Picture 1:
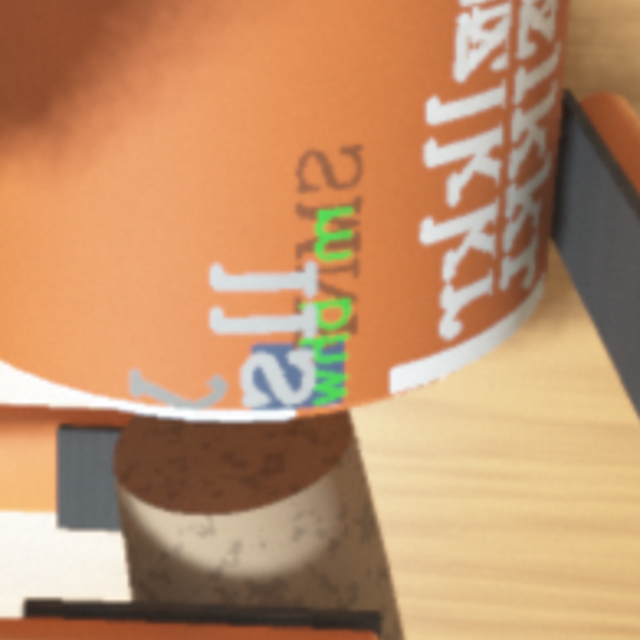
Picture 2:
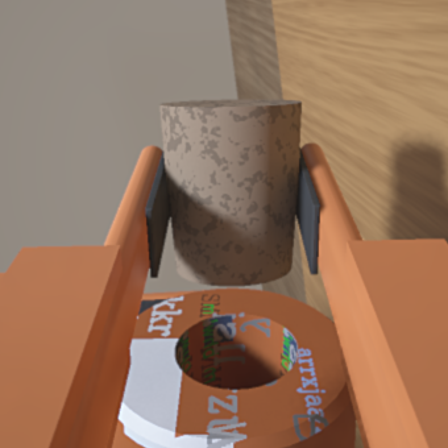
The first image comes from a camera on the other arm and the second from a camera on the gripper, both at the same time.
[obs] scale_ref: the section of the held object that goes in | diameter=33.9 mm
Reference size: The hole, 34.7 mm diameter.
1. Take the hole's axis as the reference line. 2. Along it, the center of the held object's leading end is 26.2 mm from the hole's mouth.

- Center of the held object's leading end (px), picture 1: [232, 437]
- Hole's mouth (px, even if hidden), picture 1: [239, 250]
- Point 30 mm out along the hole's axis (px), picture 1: [239, 463]
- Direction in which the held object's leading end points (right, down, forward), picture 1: [-0.16, -0.92, -0.35]
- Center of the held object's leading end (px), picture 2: [234, 266]
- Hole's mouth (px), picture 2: [236, 348]
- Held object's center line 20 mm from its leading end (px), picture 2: [232, 192]
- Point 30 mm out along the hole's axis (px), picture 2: [234, 251]
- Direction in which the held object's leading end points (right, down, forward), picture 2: [0.02, 0.99, 0.15]
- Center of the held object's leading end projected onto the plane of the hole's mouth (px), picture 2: [235, 350]
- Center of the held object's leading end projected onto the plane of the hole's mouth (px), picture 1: [232, 251]
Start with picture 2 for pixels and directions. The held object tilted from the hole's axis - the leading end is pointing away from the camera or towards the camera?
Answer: Towards
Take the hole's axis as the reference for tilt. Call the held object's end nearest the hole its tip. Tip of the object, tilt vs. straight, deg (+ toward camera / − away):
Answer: 9°
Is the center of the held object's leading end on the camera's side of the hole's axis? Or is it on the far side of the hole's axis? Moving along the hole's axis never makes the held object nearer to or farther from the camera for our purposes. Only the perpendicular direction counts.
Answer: Camera's side
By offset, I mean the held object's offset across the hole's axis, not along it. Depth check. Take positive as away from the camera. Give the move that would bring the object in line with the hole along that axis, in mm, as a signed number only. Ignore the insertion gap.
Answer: +0.9
